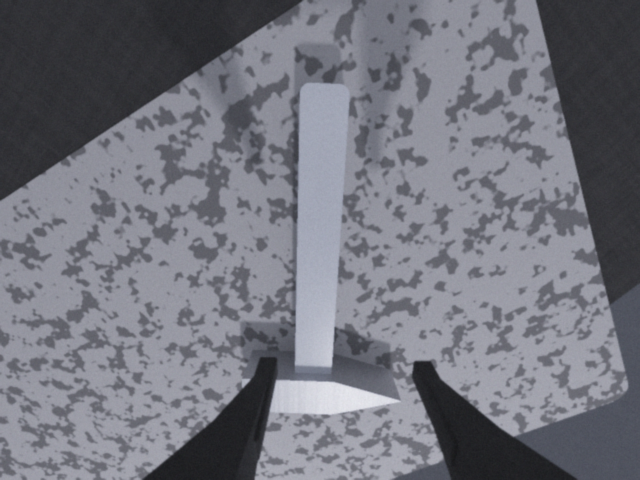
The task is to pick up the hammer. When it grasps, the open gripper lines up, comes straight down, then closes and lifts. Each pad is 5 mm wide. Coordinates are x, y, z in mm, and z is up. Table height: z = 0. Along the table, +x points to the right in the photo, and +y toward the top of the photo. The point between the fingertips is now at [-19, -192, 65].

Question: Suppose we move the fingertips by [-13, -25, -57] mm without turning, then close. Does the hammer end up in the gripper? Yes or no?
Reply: Yes

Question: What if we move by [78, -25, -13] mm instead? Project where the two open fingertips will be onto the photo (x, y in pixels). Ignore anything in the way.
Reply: [465, 390] and [575, 393]

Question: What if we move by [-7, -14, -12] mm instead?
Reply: [267, 371] and [382, 374]

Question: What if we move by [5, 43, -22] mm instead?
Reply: [293, 232] and [415, 235]
